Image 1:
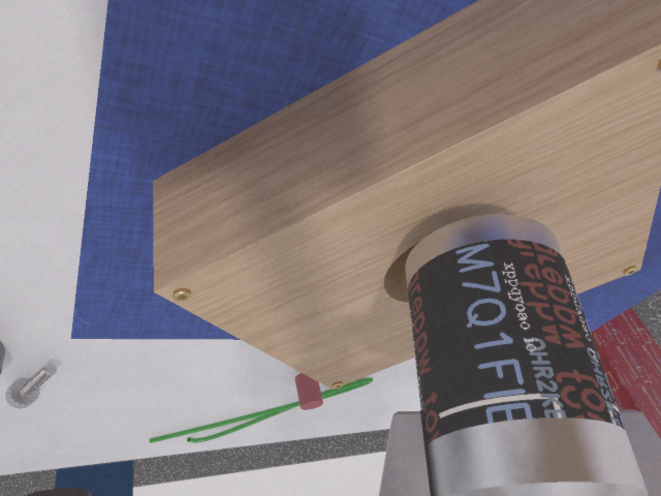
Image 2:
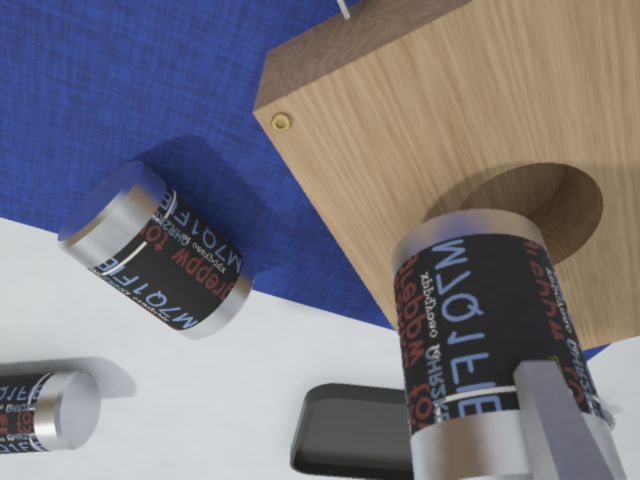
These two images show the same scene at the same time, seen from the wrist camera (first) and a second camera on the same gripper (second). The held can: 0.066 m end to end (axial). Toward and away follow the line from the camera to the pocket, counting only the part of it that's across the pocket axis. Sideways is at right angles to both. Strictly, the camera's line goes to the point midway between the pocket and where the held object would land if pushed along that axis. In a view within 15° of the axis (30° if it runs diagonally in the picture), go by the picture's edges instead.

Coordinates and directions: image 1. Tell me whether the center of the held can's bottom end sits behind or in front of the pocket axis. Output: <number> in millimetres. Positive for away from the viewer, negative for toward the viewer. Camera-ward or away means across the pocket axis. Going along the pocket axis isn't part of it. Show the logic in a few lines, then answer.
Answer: Image 1: leading end at (478, 257), pocket at (448, 267)
Image 2: leading end at (463, 250), pocket at (524, 225)
Let g be the gap along the axis, d the offset away from image 1's camera, and s the offset to the right in image 1
s ≈ 9.7 mm
In image 1 it looks 0.6 mm out along the axis: 0.88 g + 0.47 d - 0.02 s = 0.6
In image 2 it looks -18.2 mm across the axis (right is positive): 0.99 d + 0.11 s = -18.2
Solving: g = 11.3 mm, d = -19.5 mm
Answer: -19.5
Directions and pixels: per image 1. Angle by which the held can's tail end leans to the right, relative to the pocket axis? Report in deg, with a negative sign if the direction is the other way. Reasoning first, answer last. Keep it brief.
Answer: Leading end at (478, 257)
50 mm back along its center line: (518, 435)
If it were straight, that would be at (564, 429)
The difference has a component of 44.4 px to the left
At about 4.5 px/mm, that's 44.4 / 4.5 = 9.9 mm
Its tail end leans asin(9.9 / 50) = 11° that way, so its leading end points to the right
Answer: -11
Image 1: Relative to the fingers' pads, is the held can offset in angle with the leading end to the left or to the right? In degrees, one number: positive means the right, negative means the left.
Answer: 0
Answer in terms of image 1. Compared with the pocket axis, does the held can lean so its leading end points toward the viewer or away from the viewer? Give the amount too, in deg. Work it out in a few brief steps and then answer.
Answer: If it were straight, the held can would be seen about 62° from end-on
It's seen about 57° from end-on
Its tail end leans 62 - 57 = 5° toward the viewer, so its leading end points away from the viewer
Answer: away, 5 degrees
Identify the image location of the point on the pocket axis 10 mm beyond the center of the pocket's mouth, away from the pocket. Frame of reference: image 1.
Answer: (459, 292)
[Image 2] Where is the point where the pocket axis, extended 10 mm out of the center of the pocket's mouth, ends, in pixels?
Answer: (535, 246)
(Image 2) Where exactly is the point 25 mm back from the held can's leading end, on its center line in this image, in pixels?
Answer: (480, 327)
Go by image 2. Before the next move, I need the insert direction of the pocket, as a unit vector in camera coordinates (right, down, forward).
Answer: [0.01, -0.65, 0.76]
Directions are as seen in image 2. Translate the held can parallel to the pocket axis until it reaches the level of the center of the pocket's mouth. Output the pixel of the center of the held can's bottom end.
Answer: (455, 226)
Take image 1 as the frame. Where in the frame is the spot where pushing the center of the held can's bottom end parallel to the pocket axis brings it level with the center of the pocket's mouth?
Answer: (463, 227)
